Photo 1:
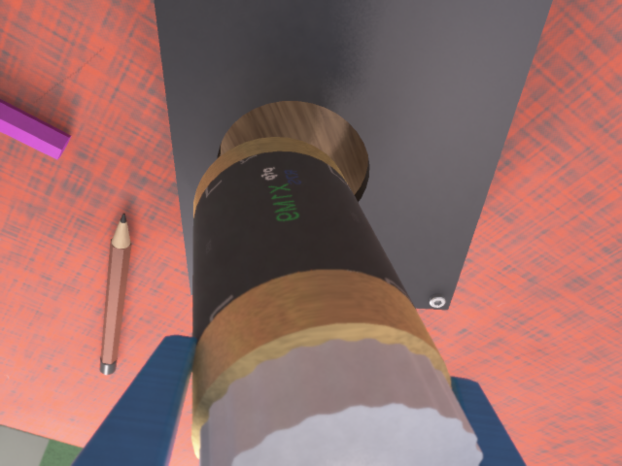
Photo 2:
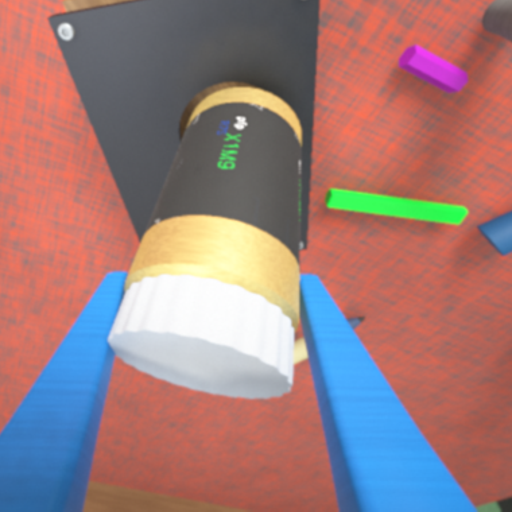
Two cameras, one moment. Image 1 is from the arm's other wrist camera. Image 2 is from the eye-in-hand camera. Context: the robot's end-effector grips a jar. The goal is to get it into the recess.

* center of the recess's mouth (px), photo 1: (293, 172)
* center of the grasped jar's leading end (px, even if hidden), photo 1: (272, 206)
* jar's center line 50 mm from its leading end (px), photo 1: (300, 320)
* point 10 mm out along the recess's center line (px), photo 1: (291, 190)
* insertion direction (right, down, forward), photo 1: [0.03, -0.62, 0.78]
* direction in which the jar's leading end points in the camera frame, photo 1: [-0.18, -0.53, 0.83]
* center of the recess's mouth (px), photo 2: (230, 133)
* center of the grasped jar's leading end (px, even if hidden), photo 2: (243, 134)
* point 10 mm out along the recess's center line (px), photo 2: (231, 144)
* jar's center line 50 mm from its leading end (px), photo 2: (224, 232)
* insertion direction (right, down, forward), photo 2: [0.03, -0.63, 0.78]
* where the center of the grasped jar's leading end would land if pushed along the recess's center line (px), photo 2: (241, 121)
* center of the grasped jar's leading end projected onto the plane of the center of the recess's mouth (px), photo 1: (275, 184)

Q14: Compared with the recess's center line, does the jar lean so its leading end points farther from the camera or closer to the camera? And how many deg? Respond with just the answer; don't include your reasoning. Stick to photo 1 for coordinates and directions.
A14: farther, 7.4°

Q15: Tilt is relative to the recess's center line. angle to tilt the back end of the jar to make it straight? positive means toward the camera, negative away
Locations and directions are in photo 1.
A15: -7.4°

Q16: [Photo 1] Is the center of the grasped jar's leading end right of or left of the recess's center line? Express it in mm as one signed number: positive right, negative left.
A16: -5.2

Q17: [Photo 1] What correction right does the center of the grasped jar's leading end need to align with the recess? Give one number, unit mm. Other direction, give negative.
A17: 5.2

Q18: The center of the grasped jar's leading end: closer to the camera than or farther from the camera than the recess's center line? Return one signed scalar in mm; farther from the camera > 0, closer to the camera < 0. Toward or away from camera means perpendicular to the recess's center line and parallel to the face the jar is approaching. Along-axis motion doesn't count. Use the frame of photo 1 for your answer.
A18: 5.4

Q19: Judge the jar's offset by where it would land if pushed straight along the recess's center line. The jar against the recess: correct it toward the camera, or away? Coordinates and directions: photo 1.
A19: toward the camera

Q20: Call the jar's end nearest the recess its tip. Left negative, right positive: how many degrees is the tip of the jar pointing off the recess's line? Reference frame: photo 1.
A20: -11.2°

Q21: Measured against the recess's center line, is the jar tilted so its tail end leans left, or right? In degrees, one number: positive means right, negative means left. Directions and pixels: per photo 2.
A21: -11.7
